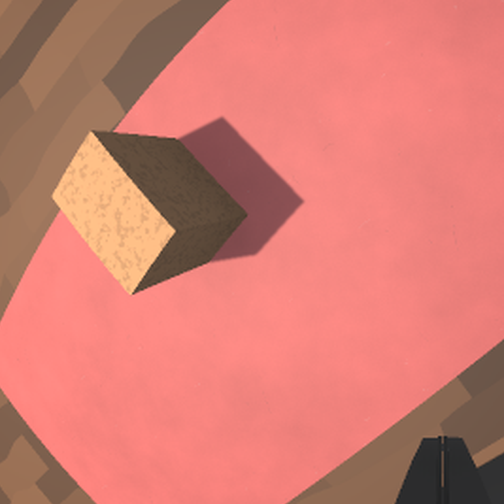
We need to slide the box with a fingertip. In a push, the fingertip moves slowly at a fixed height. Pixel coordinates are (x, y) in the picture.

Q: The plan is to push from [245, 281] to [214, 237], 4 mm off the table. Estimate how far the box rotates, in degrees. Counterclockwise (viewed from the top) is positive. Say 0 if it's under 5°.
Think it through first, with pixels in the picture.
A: In the picture, it goes mostly up.
The center of mass is at [155, 205]. Projected to the push's height, it's at [188, 200].
The push's line passes through the center of mass.
Pushing up, through the center of mass, slides it with almost no turn.
Answer: 0
